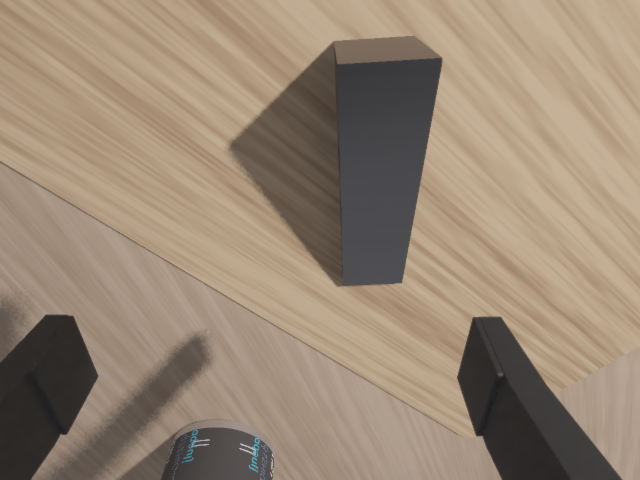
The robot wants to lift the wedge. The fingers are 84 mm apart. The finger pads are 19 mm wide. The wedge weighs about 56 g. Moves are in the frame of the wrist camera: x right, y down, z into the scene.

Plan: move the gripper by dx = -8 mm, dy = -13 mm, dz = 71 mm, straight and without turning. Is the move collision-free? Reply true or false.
true

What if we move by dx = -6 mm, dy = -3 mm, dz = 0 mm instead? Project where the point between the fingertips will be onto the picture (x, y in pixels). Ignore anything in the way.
[246, 333]

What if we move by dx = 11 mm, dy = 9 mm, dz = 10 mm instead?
[324, 375]

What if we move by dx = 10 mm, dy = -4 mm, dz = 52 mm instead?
[320, 298]

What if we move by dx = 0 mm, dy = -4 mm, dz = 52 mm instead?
[291, 298]
